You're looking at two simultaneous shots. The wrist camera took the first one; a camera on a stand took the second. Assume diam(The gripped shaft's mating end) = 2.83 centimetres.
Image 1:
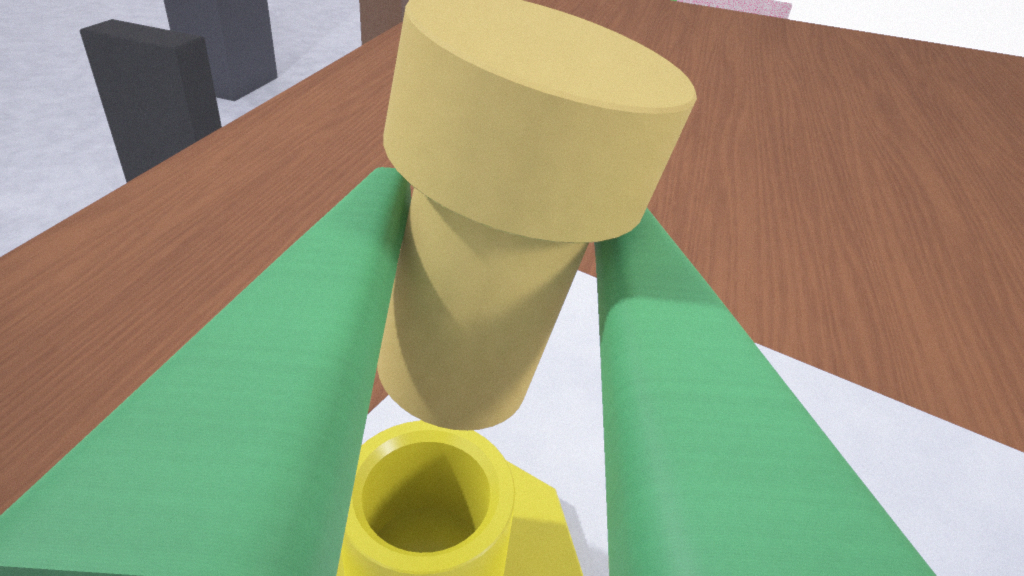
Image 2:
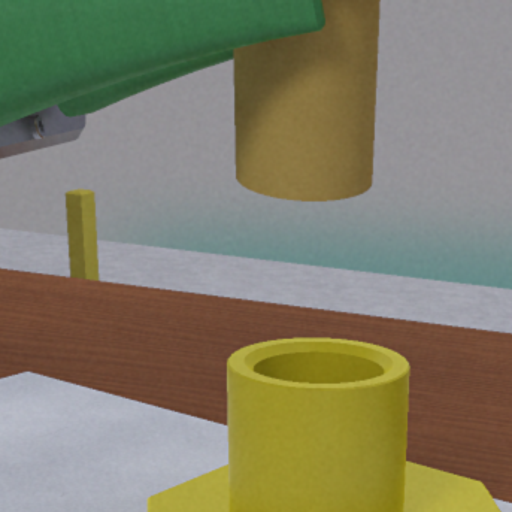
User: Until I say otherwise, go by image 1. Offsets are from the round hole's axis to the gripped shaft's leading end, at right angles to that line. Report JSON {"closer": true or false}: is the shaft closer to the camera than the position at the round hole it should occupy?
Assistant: {"closer": true}
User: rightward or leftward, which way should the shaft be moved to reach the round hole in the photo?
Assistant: leftward
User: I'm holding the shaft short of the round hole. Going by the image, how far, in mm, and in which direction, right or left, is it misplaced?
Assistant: 4.7 mm, right
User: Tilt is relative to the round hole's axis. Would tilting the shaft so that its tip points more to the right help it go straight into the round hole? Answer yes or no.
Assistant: yes
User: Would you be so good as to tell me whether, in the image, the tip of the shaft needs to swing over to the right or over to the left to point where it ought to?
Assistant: It needs to swing 11° over to the right.
